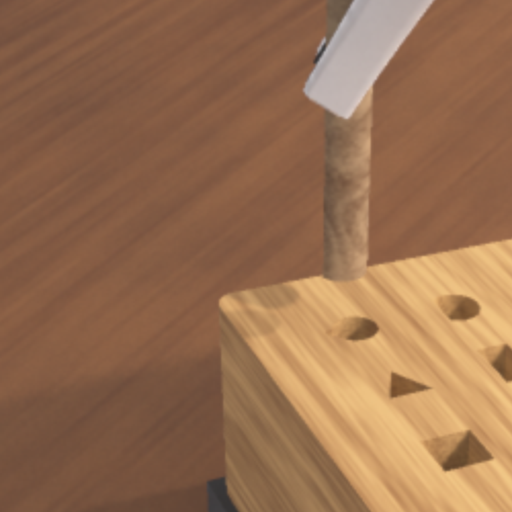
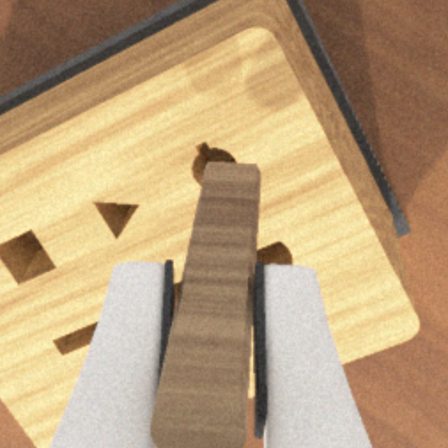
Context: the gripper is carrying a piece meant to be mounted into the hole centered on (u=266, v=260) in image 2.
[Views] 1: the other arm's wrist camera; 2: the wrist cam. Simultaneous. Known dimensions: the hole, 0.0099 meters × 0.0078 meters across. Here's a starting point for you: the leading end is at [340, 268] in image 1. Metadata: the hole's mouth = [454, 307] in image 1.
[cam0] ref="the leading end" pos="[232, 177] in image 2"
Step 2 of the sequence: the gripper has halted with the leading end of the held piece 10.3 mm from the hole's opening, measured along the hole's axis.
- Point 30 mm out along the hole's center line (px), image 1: [462, 163]
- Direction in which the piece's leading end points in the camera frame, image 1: [-0.10, 0.82, 0.57]
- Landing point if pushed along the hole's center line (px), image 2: [235, 154]
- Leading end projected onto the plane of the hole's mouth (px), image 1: [340, 317]

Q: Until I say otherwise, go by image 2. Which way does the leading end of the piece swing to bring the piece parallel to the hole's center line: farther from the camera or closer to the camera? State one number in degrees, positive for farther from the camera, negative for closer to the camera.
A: +1

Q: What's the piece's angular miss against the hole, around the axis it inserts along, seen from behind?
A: 29 degrees clockwise

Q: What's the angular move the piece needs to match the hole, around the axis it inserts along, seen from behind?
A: 29 degrees counterclockwise

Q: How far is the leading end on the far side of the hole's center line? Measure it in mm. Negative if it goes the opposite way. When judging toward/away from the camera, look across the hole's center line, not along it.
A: -21

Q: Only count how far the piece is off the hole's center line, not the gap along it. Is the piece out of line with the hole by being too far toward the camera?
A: Yes
